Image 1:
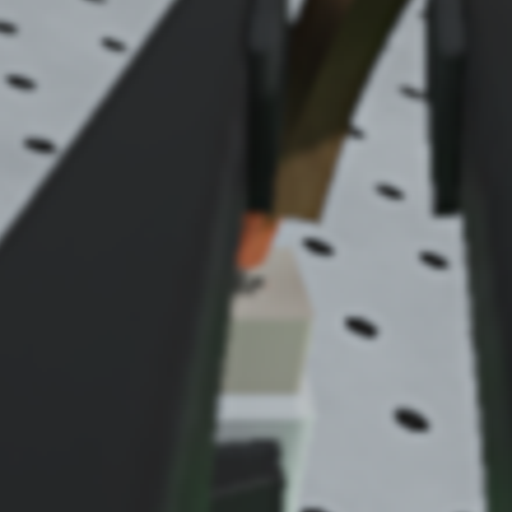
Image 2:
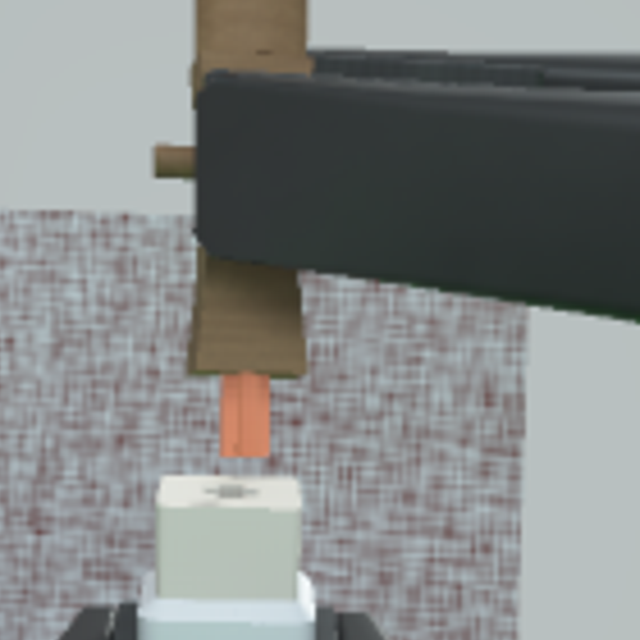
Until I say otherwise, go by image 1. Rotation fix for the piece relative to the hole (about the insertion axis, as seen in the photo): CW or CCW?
CW

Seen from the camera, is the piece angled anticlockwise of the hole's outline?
Yes

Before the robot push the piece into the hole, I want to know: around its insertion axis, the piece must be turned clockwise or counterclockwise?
Clockwise

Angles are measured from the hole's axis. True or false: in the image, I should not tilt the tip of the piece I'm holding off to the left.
True

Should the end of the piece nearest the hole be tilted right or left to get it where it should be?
right

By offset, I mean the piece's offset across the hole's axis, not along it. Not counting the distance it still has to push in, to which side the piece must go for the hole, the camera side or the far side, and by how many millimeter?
To the far side, 1.3 mm.

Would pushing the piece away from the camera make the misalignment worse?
No

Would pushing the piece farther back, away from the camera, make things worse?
No

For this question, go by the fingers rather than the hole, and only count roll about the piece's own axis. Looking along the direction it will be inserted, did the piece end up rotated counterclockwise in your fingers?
Yes

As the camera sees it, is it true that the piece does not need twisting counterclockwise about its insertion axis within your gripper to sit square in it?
Yes

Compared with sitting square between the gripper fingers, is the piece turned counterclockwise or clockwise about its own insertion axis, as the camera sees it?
Counterclockwise

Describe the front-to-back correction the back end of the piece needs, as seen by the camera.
Leaning toward the camera
